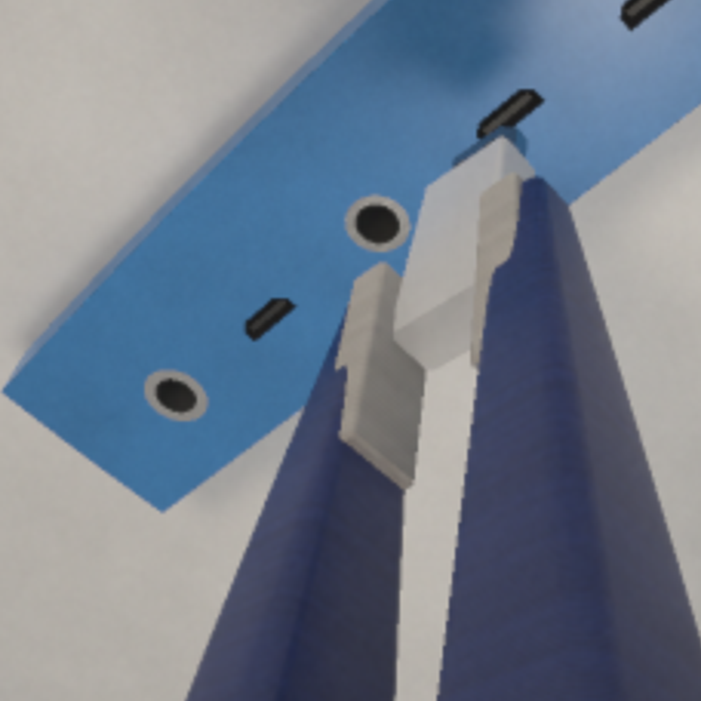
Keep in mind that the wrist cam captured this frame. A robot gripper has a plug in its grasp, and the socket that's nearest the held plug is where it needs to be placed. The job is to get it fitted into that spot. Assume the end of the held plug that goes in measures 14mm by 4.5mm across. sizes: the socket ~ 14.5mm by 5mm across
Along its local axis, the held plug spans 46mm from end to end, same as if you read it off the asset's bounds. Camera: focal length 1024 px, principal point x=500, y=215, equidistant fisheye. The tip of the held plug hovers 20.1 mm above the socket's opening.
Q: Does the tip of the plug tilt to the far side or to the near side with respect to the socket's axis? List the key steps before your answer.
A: If it were straight, the plug would be seen about 27° from end-on
It's seen about 29° from end-on
Its back end leans 29 - 27 = 2° to the far side, so its tip points to the near side
Final answer: Near side

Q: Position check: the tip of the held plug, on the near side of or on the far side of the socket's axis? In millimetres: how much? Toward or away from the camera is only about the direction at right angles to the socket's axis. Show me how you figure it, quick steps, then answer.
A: Tip at x=485, y=151, socket at x=507, y=115
Gap along the axis ≈ 20.1 mm
Pushed straight in, it lands at x=491, y=101
Its miss has a component of 13.2 px to the near side
Scale that way ≈ 5.02 px/mm
Offset = 13.2 / 5.02 = 2.6 mm
Final answer: 2.6 mm to the near side

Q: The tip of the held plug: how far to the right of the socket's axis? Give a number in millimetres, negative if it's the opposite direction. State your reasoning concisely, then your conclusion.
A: Tip at x=485, y=151, socket at x=507, y=115
Gap along the axis ≈ 20.1 mm
Pushed straight in, it lands at x=491, y=101
Its miss has a component of 17.4 px left
Scale that way ≈ 5.54 px/mm
Offset = 17.4 / 5.54 = 3.1 mm
Final answer: -3.1

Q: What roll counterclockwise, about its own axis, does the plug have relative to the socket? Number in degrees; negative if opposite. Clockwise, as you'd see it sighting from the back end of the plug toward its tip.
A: -4

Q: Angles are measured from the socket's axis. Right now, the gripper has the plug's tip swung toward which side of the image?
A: Right

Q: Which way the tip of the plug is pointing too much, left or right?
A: It points too much to the right.

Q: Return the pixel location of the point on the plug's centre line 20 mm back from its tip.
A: x=473, y=217

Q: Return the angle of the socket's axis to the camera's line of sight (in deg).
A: 25

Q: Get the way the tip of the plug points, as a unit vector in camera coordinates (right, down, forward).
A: [0.07, -0.53, 0.84]

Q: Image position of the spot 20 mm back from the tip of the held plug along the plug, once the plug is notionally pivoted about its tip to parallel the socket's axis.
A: x=478, y=213

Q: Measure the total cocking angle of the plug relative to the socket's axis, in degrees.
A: 3
